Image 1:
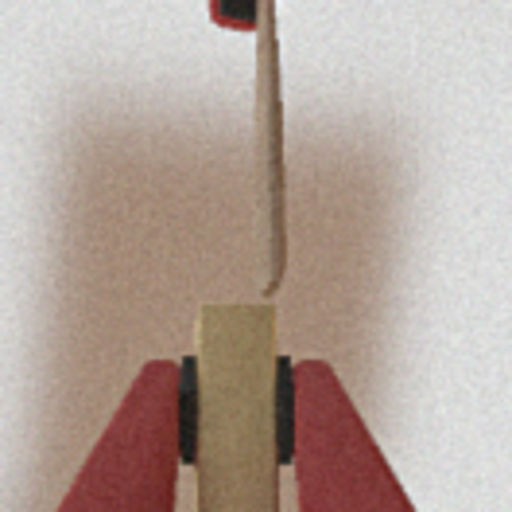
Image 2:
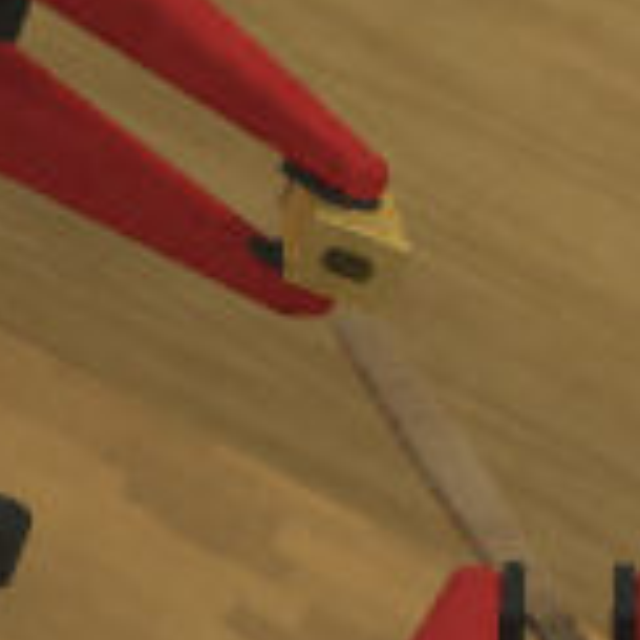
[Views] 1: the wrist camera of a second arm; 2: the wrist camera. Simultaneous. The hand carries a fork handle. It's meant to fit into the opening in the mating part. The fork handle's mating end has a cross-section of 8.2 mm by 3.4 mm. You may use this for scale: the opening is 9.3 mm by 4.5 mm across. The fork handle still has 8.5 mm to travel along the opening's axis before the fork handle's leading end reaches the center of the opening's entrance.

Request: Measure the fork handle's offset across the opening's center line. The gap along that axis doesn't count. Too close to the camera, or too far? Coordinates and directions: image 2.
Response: Too far.
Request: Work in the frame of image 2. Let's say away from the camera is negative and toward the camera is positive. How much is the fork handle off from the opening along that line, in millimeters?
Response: -6 mm
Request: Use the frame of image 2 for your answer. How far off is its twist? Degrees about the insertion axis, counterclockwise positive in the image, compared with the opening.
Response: +25
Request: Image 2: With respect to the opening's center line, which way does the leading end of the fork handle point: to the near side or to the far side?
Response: near side
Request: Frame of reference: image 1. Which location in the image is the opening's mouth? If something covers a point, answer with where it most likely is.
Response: (236, 327)
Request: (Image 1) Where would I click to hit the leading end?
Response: (271, 289)
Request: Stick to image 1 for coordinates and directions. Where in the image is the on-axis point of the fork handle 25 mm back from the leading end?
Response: (269, 188)
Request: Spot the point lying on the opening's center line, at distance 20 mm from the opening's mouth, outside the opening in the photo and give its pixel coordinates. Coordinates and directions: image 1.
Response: (236, 224)
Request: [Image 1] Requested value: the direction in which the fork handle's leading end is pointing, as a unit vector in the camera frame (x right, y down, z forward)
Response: [-0.01, 0.76, -0.65]
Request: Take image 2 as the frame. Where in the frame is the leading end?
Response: (349, 318)
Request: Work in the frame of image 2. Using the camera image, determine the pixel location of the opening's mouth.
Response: (347, 265)
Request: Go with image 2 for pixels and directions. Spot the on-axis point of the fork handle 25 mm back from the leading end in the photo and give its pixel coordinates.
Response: (395, 388)
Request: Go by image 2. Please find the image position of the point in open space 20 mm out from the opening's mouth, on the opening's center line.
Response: (355, 305)
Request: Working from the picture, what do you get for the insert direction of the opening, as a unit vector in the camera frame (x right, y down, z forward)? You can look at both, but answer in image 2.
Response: [-0.19, -0.45, 0.87]
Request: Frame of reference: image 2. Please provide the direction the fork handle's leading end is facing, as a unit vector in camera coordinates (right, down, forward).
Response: [-0.38, -0.52, 0.77]
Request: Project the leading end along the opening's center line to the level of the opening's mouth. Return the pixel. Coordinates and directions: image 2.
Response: (346, 301)
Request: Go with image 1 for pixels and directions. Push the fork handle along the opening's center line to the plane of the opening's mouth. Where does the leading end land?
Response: (271, 333)
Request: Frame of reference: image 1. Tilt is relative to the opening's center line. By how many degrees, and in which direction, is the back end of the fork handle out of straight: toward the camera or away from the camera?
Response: 13°, away from the camera
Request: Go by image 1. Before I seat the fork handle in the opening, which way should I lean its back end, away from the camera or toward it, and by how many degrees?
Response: Toward the camera, by 13 degrees.
